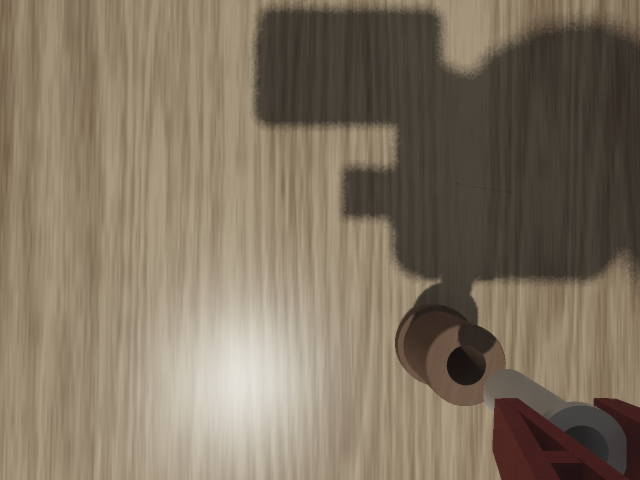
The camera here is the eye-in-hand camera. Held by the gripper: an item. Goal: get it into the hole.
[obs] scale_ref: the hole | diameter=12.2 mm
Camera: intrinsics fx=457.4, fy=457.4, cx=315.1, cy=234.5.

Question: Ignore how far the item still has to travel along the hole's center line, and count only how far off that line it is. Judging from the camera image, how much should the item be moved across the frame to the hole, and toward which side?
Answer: 0.8 mm toward the right
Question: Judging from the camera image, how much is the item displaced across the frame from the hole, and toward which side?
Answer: 0.8 mm toward the left
